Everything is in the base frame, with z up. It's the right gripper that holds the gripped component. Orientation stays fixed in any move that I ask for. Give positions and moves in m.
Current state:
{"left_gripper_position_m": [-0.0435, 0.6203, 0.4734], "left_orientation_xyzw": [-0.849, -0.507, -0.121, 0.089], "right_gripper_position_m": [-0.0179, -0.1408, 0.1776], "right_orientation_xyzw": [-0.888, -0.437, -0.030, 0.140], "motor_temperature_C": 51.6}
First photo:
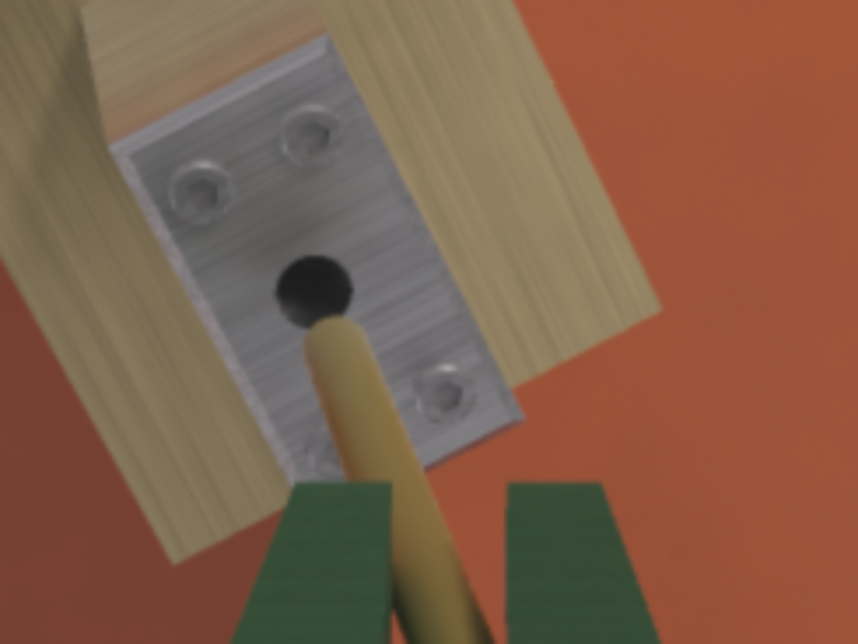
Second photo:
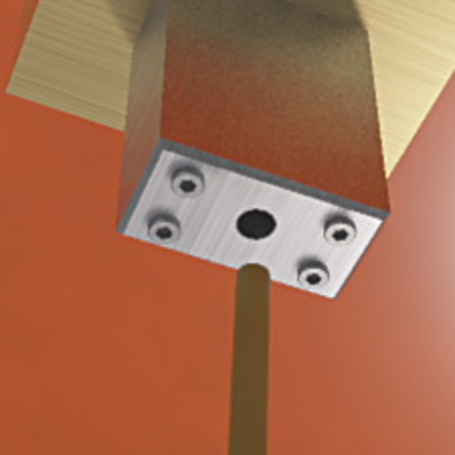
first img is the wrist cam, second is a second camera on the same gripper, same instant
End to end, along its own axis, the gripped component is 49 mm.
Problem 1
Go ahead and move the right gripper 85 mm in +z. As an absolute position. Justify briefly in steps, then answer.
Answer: Now at [-0.0179, -0.1408, 0.1776]
Move by [0.0000, 0.0000, 0.0850]
x: -0.0179 + 0.0000 = -0.0179
y: -0.1408 + 0.0000 = -0.1408
z: 0.1776 + 0.0850 = 0.2626
=> [-0.0179, -0.1408, 0.2626]
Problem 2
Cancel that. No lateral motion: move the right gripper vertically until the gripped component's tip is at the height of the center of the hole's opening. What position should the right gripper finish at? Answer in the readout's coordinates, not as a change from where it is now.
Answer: [-0.0179, -0.1408, 0.1675]
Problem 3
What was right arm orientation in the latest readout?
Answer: [-0.888, -0.437, -0.030, 0.140]
